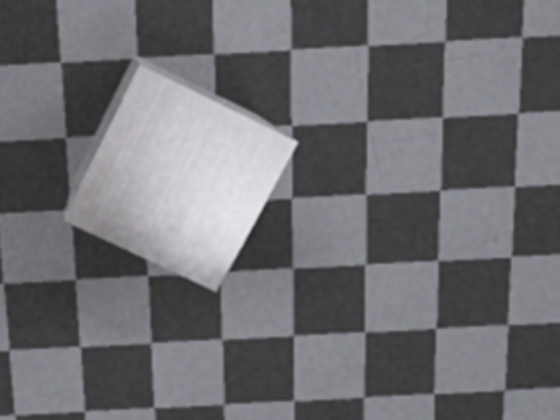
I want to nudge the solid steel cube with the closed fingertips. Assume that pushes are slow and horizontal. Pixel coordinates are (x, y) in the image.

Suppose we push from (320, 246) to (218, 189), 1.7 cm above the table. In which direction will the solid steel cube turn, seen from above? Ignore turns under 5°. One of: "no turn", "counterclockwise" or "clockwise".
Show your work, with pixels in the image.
In the image, it goes mostly left.
The center of mass is at (171, 162).
The push's line passes through the center of mass.
Pushing left, through the center of mass, slides it with almost no turn.
Answer: no turn
